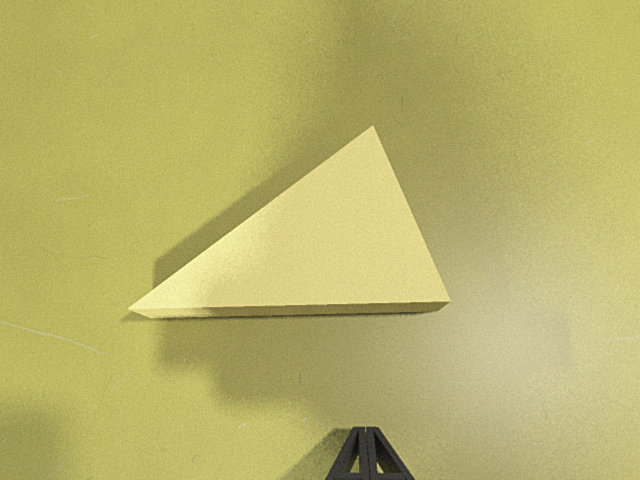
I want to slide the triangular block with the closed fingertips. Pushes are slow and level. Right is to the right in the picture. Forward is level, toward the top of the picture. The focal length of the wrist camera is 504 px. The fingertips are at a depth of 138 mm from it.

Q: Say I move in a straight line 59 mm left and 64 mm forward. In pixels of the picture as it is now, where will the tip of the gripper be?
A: (172, 221)

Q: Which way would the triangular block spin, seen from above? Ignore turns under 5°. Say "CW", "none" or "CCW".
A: CW
